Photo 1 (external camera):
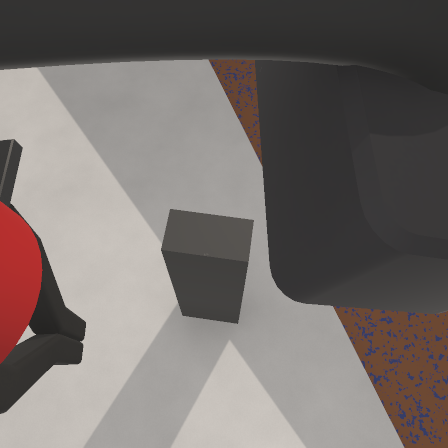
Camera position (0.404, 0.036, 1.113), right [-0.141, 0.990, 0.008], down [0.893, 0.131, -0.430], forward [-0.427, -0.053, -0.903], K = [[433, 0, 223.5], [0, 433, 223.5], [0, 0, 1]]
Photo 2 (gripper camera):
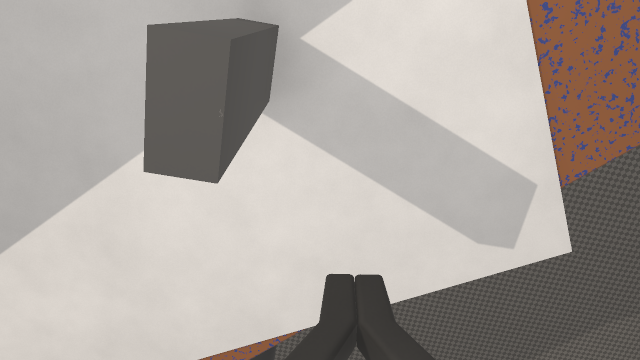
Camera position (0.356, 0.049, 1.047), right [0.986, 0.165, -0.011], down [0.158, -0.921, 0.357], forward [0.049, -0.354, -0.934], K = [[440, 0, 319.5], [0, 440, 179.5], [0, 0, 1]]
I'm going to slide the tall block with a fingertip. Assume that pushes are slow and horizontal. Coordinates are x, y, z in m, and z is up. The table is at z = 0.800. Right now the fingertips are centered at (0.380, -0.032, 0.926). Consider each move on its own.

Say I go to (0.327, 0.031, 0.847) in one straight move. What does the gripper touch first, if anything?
The tall block

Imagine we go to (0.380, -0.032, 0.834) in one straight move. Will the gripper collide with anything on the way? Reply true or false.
false

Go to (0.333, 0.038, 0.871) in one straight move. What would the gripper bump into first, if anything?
The tall block
